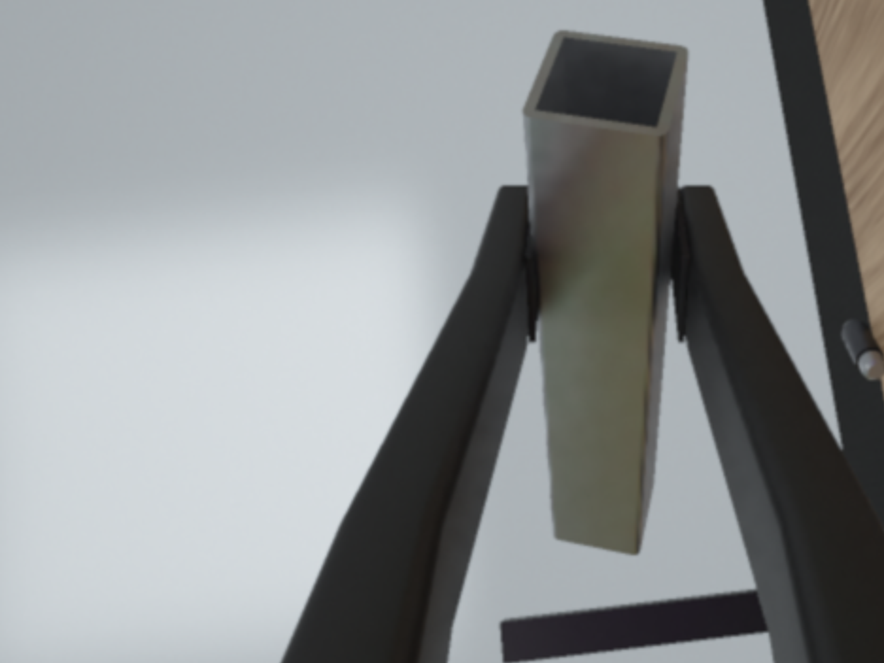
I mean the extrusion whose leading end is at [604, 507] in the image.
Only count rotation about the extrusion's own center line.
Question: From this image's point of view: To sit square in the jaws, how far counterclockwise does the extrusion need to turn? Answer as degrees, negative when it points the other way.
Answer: +12
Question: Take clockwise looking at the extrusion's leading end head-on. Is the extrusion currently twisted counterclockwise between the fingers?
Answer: yes
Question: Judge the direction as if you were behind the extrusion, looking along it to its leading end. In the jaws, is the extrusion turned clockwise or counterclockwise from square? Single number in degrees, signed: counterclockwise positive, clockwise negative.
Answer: -12
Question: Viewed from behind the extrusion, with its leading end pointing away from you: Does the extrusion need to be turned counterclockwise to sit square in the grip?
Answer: yes
